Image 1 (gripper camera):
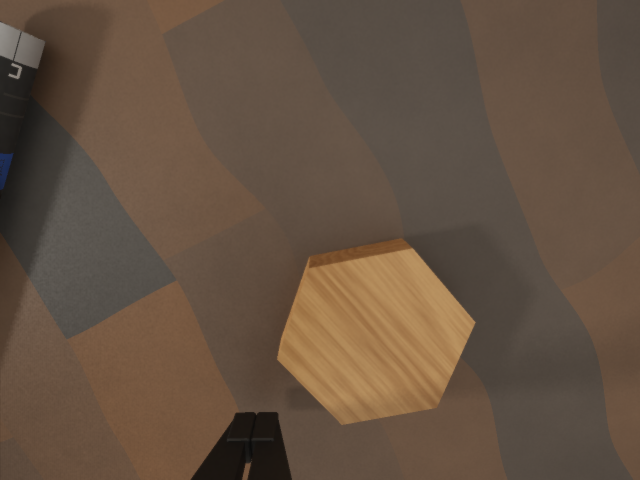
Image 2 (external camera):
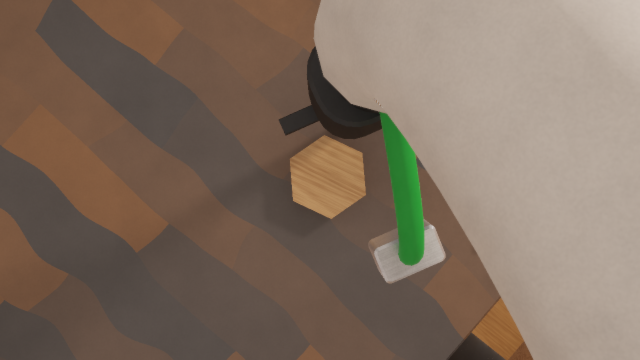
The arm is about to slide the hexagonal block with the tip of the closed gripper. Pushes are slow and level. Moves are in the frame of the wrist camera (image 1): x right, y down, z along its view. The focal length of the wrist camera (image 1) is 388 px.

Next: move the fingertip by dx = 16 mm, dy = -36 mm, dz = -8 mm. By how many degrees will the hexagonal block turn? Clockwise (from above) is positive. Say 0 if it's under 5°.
25

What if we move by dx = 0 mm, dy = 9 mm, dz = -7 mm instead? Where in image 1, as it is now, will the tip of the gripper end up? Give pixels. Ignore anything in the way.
(253, 460)
